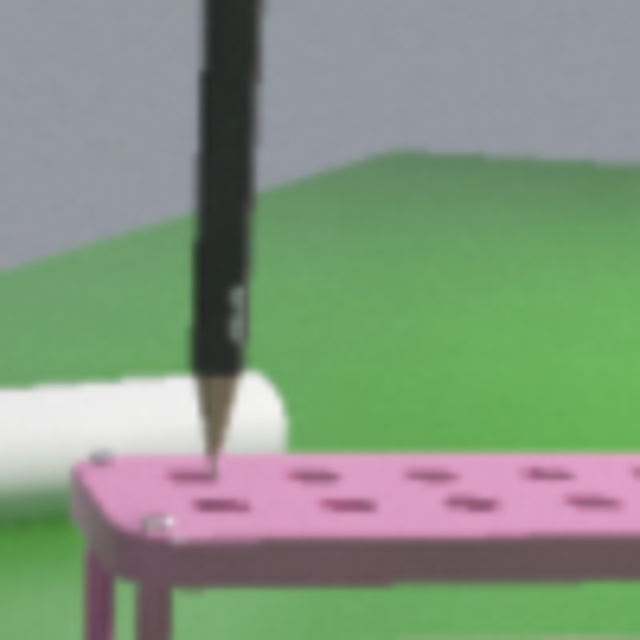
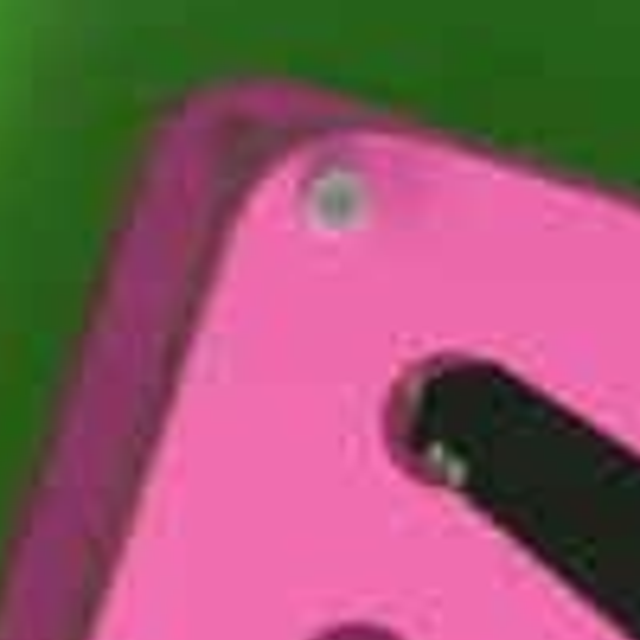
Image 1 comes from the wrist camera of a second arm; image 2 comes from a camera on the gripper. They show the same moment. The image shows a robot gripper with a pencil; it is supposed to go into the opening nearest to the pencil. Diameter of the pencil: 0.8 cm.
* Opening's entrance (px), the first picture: (219, 505)
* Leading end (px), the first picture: (213, 477)
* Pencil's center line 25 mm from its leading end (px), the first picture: (221, 286)
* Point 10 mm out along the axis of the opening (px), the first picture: (223, 433)
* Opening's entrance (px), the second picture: (450, 420)
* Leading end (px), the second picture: (411, 379)
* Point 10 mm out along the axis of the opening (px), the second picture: (495, 456)
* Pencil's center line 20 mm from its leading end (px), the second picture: (503, 447)
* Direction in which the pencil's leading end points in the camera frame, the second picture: [0.01, -0.06, 1.00]
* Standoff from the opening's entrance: 5.0 mm
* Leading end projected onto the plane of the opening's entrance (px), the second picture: (391, 364)
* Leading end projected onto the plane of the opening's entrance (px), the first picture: (211, 514)
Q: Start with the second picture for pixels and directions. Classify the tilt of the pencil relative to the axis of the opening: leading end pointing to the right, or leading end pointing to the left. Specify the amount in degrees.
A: 0 degrees
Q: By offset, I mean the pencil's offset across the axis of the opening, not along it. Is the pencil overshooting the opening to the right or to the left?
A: left
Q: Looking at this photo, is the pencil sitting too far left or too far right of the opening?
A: It's sitting too far left.
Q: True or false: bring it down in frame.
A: True
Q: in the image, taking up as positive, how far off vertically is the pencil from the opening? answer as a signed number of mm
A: +3.6 mm
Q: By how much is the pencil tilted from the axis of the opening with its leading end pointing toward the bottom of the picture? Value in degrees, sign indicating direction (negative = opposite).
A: +1
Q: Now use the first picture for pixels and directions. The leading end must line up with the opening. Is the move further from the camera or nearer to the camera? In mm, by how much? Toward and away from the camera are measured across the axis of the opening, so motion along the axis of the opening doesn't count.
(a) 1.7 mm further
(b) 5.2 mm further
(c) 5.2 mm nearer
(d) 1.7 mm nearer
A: b
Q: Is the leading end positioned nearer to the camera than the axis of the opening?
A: Yes
